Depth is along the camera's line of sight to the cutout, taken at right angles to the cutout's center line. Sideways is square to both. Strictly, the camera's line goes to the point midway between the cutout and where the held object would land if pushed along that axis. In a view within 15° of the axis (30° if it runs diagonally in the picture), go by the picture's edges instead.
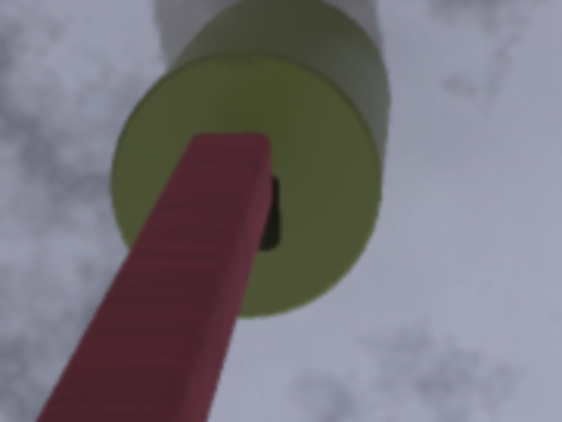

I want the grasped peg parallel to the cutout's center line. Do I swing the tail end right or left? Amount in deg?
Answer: 1.5 deg left

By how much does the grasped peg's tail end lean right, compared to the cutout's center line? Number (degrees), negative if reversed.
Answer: 1.5

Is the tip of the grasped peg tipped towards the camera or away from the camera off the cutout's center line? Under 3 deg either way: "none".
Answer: none

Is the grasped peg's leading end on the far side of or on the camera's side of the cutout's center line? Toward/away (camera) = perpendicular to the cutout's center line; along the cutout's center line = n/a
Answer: Camera's side
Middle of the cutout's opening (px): [240, 212]
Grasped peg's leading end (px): [230, 173]
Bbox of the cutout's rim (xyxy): [200, 172, 280, 251]
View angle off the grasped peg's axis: 23.4 deg
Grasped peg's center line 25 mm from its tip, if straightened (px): [194, 247]
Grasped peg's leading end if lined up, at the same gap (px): [229, 239]
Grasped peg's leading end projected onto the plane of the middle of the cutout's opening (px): [241, 150]
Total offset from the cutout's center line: 10.2 mm
